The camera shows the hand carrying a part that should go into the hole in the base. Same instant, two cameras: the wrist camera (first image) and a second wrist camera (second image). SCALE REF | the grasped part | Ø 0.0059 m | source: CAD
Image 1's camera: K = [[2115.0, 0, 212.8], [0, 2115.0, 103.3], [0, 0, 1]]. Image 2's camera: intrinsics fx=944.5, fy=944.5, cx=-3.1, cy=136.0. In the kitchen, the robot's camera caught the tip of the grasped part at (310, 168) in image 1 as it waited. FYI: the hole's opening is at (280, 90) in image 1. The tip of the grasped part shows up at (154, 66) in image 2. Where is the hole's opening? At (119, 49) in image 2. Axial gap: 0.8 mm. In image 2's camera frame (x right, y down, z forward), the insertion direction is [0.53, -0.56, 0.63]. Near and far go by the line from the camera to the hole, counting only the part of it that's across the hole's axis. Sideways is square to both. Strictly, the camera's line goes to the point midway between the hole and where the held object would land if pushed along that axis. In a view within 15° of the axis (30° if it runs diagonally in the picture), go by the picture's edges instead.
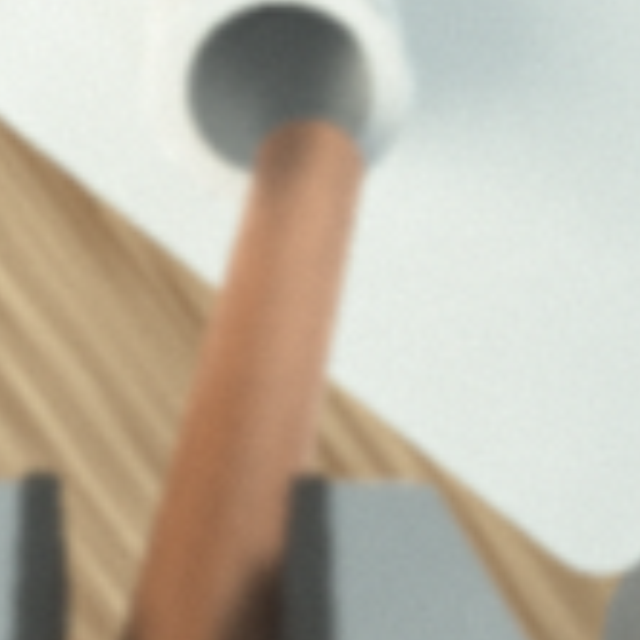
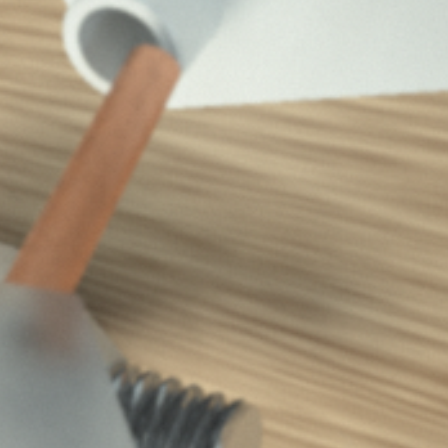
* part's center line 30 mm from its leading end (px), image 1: (223, 536)
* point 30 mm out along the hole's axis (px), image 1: (312, 342)
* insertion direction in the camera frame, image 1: [-0.01, -0.33, 0.94]
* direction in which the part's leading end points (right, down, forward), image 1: [0.16, -0.47, 0.87]
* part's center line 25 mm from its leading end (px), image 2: (51, 261)
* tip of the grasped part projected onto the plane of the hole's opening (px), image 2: (157, 62)
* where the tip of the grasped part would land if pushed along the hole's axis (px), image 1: (309, 163)

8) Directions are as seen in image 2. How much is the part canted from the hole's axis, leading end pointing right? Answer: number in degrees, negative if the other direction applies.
-10

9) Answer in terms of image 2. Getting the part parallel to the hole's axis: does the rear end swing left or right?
left

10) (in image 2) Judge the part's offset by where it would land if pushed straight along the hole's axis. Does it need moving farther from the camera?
Yes.

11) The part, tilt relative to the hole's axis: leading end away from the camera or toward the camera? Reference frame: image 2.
toward

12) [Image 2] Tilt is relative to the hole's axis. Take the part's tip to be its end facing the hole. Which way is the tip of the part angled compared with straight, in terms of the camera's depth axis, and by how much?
Toward the camera, 9°

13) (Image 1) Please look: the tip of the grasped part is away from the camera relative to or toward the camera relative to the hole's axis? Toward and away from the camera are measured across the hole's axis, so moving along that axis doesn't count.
away

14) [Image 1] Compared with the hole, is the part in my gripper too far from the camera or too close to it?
It's too far from the camera.
